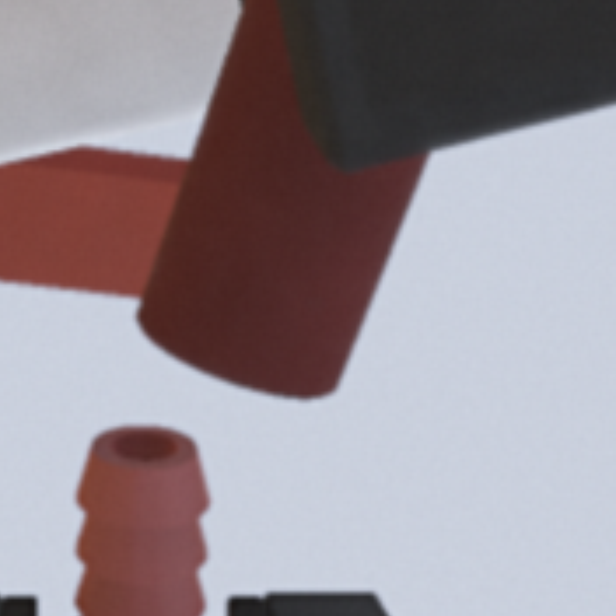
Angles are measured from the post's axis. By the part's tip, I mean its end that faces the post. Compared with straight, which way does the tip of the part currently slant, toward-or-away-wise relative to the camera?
Toward the camera

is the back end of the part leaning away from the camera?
yes

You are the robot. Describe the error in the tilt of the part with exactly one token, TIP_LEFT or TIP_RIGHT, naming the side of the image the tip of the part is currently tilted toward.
TIP_LEFT

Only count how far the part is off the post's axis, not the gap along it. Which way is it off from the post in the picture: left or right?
Right

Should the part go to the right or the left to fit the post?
It should go to the left.

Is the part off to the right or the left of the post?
It's off to the right.
